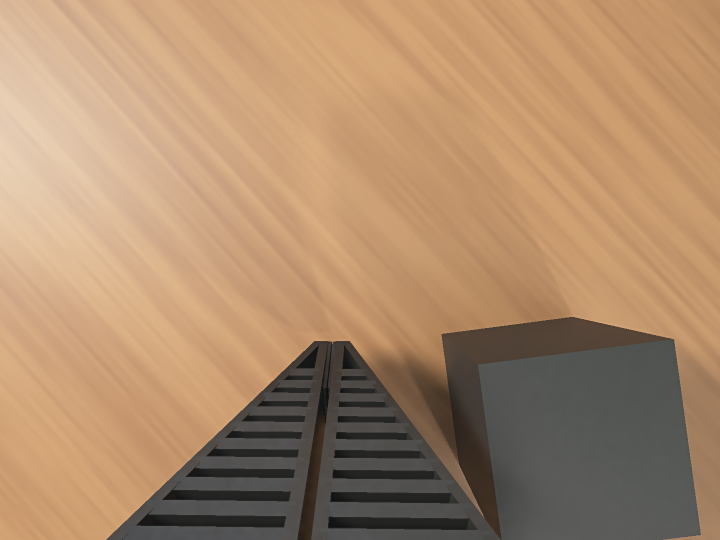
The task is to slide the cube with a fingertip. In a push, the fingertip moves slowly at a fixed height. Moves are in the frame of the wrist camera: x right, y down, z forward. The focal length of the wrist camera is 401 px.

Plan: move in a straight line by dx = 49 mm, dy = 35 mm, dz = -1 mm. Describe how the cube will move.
It slides, and turns counterclockwise by about 35° (seen from above).

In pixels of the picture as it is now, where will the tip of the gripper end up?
(492, 475)
